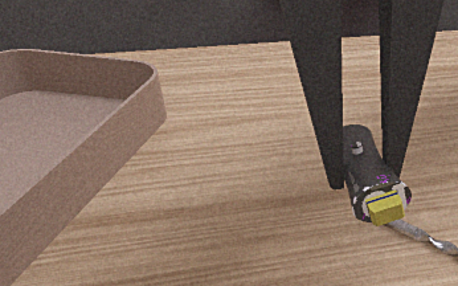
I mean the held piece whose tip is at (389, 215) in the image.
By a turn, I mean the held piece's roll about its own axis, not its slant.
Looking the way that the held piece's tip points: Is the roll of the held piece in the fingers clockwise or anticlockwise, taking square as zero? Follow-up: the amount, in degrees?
Clockwise, 11 deg
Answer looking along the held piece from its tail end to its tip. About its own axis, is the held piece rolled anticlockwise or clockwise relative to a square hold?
Clockwise
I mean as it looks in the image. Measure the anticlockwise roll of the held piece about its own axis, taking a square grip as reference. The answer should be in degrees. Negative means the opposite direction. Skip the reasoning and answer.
11
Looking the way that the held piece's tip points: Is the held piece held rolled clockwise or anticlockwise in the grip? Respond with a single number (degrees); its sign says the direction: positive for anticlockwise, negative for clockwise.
-11
